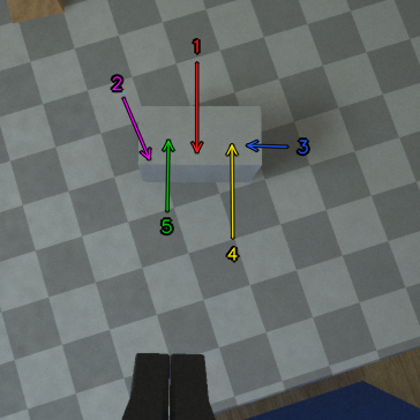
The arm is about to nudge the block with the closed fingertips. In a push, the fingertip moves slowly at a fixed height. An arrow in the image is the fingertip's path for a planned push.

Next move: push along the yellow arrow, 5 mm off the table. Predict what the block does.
It slides, and turns counterclockwise by about 30° (seen from above).
